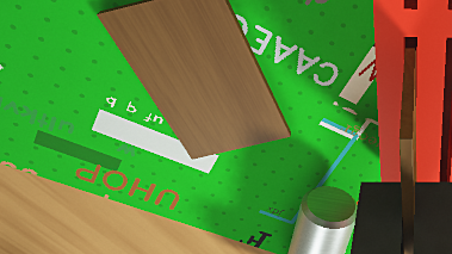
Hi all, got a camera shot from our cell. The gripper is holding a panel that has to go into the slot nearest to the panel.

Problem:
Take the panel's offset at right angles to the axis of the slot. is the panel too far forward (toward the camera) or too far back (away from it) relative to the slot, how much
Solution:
too far back, 2 mm
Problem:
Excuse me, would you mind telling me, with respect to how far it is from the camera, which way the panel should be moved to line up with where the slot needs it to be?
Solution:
Nearer the camera
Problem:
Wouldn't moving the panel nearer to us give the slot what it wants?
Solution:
Yes
